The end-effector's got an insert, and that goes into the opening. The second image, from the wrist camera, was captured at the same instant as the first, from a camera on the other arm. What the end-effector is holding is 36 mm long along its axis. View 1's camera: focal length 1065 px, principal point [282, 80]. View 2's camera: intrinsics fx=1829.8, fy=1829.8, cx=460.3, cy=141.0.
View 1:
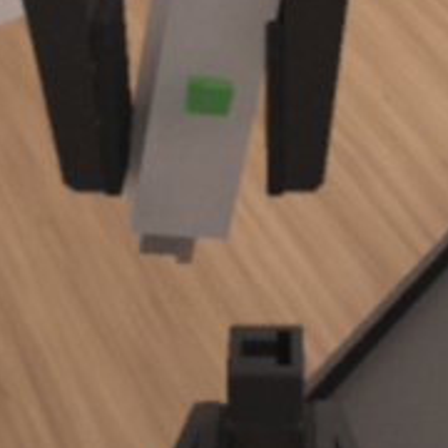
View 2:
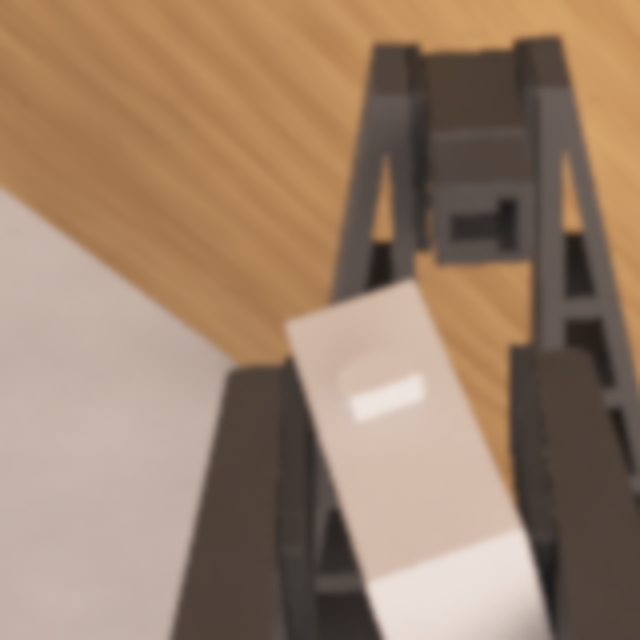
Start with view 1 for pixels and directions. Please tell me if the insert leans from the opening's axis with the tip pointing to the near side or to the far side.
near side
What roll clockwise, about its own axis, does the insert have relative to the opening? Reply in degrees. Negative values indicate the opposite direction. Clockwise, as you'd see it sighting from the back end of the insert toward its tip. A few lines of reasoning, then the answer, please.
Across its tip, its midline runs from [138, 247] to [187, 250]
Matched to the opening, that would run from [138, 244] to [188, 253]
So it's rolled about 10° counterclockwise
Final answer: -10
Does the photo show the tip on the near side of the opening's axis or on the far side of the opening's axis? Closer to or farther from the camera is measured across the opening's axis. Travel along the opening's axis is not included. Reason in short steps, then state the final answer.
View 1: tip at [163, 248], opening at [265, 347]
View 2: tip at [355, 330], opening at [484, 227]
Let g be the gap along the axis, d the offset away from view 1's camera, and s the offset to the right in view 1
s ≈ -11.4 mm
In view 1 it looks 10.9 mm out along the axis: 0.75 g + 0.66 d + 0.04 s = 10.9
In view 2 it looks 7.2 mm out along the axis: 0.61 g - 0.79 d = 7.2
Solving: g = 13.8 mm, d = 1.5 mm
Final answer: far side
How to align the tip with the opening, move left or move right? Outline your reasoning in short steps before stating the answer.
Tip at [163, 248], opening at [265, 347]
Gap along the axis ≈ 13.7 mm
Pushed straight in, it lands at [169, 343]
Its miss has a component of 96.7 px left
Scale that way ≈ 8.49 px/mm
Offset = 96.7 / 8.49 = 11.4 mm
Final answer: right
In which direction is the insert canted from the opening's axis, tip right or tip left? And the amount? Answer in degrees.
left, 12 deg
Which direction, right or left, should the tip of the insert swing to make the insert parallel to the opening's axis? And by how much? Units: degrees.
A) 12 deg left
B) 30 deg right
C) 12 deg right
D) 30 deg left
C
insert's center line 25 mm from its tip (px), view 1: [202, 44]
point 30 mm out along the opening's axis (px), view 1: [263, 125]
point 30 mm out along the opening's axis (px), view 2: [511, 470]
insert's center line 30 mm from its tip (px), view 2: [447, 577]
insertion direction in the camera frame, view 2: [-0.06, -0.57, 0.82]
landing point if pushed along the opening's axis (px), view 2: [354, 228]
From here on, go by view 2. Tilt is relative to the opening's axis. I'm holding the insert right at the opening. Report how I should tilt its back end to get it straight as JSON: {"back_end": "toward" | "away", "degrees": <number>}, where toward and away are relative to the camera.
{"back_end": "away", "degrees": 5}
